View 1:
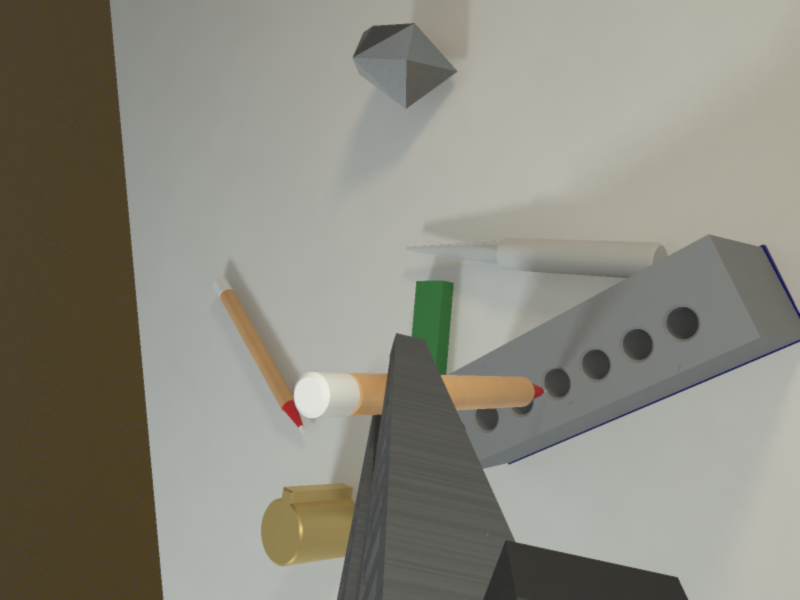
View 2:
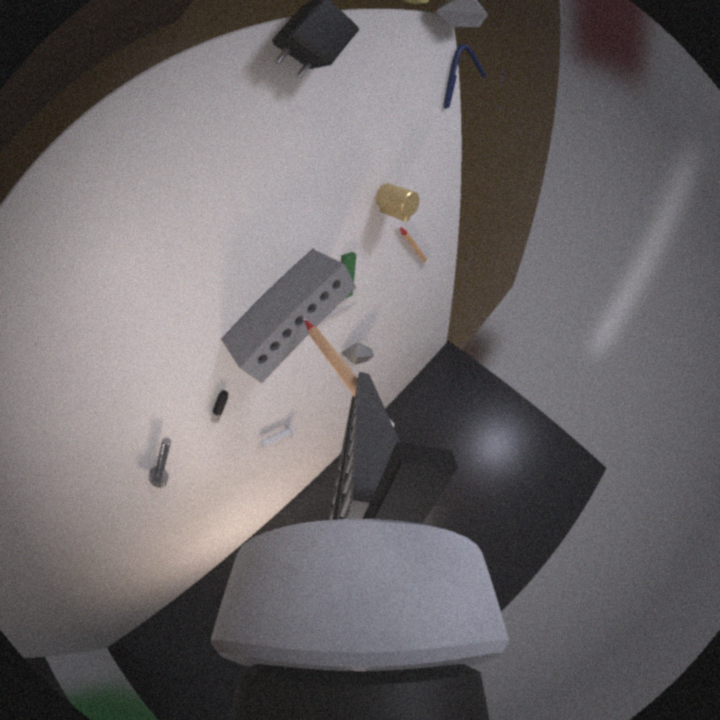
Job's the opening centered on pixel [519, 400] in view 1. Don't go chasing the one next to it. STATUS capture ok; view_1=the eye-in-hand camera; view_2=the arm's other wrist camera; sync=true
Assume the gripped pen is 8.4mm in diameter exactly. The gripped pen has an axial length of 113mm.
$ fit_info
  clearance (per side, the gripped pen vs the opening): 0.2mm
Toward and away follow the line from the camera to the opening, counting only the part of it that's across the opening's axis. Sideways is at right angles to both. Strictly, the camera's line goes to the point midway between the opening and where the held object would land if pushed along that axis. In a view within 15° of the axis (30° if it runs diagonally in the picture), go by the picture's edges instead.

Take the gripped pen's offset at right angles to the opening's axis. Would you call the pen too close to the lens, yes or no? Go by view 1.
Yes
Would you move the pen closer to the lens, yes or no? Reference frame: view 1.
No
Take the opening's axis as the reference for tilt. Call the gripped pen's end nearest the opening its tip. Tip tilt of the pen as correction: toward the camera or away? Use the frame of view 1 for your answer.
As correction, the tip should be tilted 8.8° toward the camera.
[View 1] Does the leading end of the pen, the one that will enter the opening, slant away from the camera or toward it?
away
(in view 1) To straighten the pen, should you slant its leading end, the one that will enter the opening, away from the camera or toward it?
toward
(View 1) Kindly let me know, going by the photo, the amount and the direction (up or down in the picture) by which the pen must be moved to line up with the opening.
Down, 2 mm
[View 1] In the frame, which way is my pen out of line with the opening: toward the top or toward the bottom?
top
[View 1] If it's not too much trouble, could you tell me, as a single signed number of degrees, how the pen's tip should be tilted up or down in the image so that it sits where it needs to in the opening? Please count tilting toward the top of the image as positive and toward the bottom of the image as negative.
+2.2°
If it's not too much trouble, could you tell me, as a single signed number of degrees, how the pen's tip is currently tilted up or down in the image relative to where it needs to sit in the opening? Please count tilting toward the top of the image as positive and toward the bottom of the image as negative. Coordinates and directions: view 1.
-2.2°
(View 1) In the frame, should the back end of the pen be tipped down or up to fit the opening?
down
